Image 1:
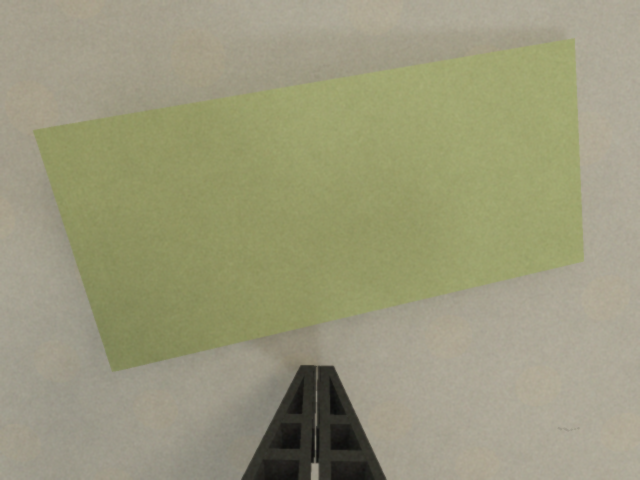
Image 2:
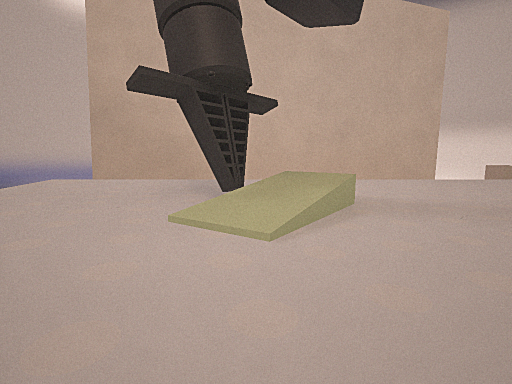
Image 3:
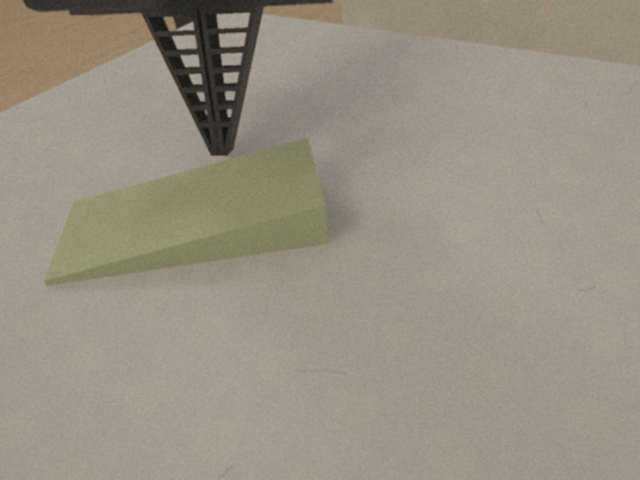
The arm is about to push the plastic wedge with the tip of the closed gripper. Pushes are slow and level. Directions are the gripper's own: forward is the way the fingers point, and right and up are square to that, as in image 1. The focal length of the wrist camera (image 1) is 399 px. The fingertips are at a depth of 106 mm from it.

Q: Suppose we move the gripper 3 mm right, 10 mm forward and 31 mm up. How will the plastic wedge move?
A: It slides, and turns counterclockwise by about 10° (seen from above).

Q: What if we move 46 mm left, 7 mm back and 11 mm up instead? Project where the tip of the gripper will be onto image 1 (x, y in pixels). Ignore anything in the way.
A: (121, 372)

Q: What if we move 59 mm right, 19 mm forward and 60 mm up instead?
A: (576, 146)
